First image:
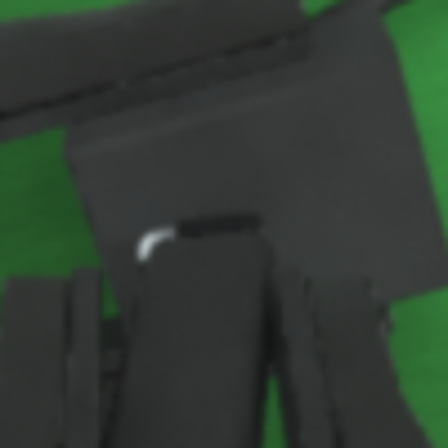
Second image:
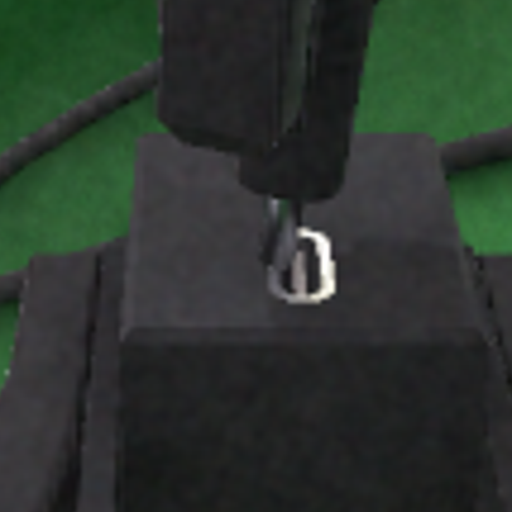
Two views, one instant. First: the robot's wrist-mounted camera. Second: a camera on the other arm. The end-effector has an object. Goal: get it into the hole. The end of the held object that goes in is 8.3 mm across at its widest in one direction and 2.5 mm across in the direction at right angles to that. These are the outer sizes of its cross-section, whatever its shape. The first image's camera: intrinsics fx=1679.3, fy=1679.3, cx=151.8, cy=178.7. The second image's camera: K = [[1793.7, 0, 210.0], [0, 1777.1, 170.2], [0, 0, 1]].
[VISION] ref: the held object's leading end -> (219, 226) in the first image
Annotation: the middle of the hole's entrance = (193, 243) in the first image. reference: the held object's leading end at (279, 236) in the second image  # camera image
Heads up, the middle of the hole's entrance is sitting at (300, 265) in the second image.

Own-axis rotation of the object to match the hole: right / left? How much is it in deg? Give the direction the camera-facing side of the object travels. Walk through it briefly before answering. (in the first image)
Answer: Across its leading end, its midline runs from (175, 231) to (263, 221)
Matched to the hole, that would run from (176, 234) to (262, 217)
So it's rolled about 6° right
So: left, 6 deg
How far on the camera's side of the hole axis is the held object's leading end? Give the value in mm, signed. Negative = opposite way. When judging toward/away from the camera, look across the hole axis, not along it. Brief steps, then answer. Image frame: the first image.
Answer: The first image: leading end at (219, 226), hole at (193, 243)
The second image: leading end at (279, 236), hole at (300, 265)
Let g be the gap along the axis, d the offset away from the first image's camera, and s the offset to the right in the first image
s ≈ 2.4 mm
In the first image it looks -1.5 mm out along the axis: 0.42 g + 0.91 d - 0.02 s = -1.5
In the second image it looks 2.0 mm out along the axis: 0.87 g - 0.09 d + 0.48 s = 2.0
Solving: g = 0.8 mm, d = -2.0 mm
So: 2.0
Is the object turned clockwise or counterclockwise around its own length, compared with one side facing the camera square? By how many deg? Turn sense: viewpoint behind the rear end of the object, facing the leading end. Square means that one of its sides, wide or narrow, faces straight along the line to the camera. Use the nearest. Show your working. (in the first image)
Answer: Across its leading end, its midline runs from (175, 231) to (263, 221)
Square to the camera, that would run from (175, 218) to (263, 233)
So it's rolled about 19° counterclockwise
So: counterclockwise, 19 deg
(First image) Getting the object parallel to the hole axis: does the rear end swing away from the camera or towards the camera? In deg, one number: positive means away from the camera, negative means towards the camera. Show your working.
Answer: If it were straight, the object would be seen about 24° from end-on
It's seen about 32° from end-on
Its rear end leans 32 - 24 = 8° away from the camera, so its leading end points towards the camera
So: -8
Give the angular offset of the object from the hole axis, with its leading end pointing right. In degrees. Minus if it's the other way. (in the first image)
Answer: 7
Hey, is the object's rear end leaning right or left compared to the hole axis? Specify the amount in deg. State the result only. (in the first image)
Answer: left, 7 deg
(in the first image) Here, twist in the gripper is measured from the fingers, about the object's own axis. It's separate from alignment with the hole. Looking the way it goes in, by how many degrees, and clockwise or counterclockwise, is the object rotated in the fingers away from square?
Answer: It's rotated 13° counterclockwise away from square.
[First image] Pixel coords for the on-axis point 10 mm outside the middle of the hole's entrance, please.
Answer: (195, 291)
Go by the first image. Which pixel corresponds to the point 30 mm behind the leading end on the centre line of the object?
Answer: (185, 432)
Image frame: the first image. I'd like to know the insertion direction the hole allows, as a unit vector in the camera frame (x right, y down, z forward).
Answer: [0.01, -0.38, 0.92]
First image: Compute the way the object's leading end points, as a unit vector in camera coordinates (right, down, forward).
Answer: [0.12, -0.50, 0.86]
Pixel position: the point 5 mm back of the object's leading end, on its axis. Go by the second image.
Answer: (288, 178)
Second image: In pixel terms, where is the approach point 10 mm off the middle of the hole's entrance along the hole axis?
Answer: (303, 133)
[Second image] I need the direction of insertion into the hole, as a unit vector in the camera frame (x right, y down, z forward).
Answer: [0.00, 0.90, 0.44]
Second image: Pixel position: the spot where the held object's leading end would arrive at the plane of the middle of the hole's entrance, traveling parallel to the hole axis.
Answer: (279, 245)
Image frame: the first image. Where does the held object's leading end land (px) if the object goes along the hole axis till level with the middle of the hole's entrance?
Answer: (219, 223)
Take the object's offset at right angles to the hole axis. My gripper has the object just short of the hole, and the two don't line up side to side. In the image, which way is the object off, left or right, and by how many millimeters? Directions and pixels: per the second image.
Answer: Left, 1.5 mm
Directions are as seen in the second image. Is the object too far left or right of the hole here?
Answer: left
